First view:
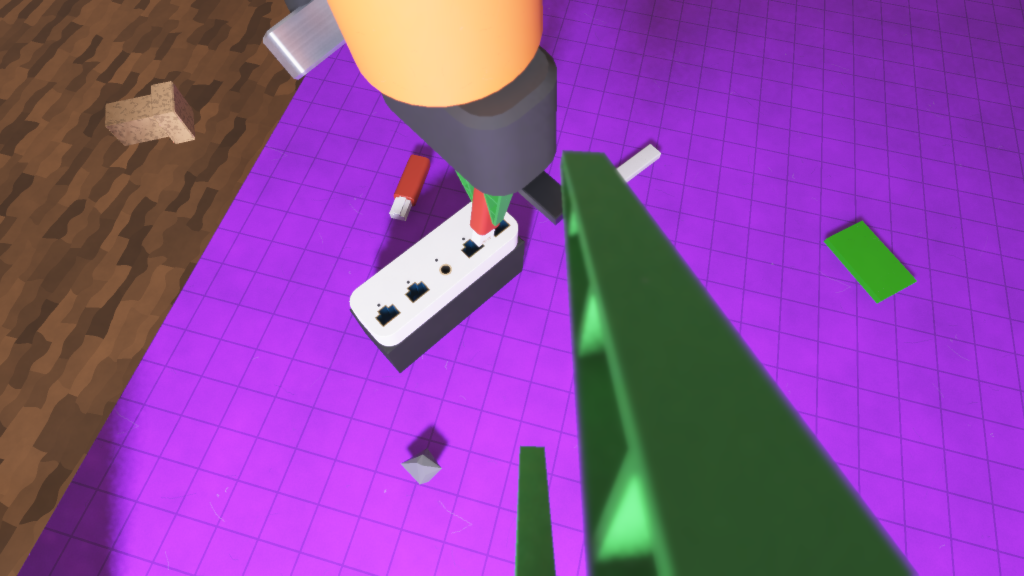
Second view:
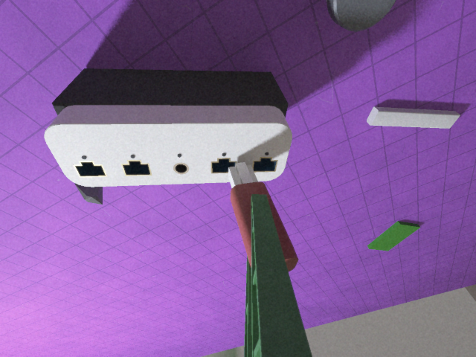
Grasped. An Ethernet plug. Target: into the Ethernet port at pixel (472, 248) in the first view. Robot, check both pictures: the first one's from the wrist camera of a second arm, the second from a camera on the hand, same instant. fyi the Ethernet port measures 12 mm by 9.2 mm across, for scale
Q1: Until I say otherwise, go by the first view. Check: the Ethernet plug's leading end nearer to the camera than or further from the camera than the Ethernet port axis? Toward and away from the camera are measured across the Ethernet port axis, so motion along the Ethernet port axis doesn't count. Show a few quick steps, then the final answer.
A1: The first view: tip at x=482, y=238, Ethernet port at x=472, y=248
The second view: tip at x=239, y=170, Ethernet port at x=223, y=167
Let g be the gap along the axis, d the offset away from the first view's camera, and s the offset to the right in the first view
s ≈ 6.4 mm
In the first view it looks 5.2 mm out along the axis: 0.48 g + 0.88 d - 0.02 s = 5.2
In the second view it looks 2.3 mm out along the axis: 0.66 g - 0.55 d + 0.51 s = 2.3
Solving: g = 2.5 mm, d = 4.7 mm
Answer: further
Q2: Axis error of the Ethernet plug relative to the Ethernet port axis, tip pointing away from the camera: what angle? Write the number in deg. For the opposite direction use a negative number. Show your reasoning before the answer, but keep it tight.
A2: Tip at x=482, y=238
30 mm back along its center line: x=487, y=208
If it were straight, that would be at x=480, y=212
The difference has a component of 3.4 px further from the camera
At about 1.51 px/mm, that's 3.4 / 1.51 = 2.3 mm
Its rear end leans asin(2.3 / 30) = 4° that way, so its tip points nearer to the camera
Answer: -4
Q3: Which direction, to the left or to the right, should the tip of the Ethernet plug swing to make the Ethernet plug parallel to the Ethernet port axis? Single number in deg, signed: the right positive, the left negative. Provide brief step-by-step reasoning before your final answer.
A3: Tip at x=482, y=238
30 mm back along its center line: x=487, y=208
If it were straight, that would be at x=480, y=212
The difference has a component of 6.7 px to the right
At about 1.78 px/mm, that's 6.7 / 1.78 = 3.8 mm
Its rear end leans asin(3.8 / 30) = 7° that way, so its tip points to the left
Answer: +7
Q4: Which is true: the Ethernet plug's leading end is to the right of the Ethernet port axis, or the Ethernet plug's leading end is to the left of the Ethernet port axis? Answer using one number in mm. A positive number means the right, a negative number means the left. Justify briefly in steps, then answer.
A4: Tip at x=482, y=238, Ethernet port at x=472, y=248
Gap along the axis ≈ 2.5 mm
Pushed straight in, it lands at x=482, y=240
Its miss has a component of 10.4 px to the right
Scale that way ≈ 1.63 px/mm
Offset = 10.4 / 1.63 = 6.4 mm
Answer: +6.4
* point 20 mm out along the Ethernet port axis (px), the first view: x=471, y=231
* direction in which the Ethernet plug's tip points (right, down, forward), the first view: [-0.13, 0.50, 0.85]
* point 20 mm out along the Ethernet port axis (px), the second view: x=226, y=195
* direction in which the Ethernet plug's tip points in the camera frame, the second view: [-0.25, -0.69, 0.68]
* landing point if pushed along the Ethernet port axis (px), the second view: x=238, y=167
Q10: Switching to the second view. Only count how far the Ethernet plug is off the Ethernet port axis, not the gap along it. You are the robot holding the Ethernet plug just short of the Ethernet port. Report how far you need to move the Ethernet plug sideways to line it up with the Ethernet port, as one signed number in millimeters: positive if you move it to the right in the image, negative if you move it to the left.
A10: -7.8 mm
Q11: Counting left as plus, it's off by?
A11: -7.8 mm
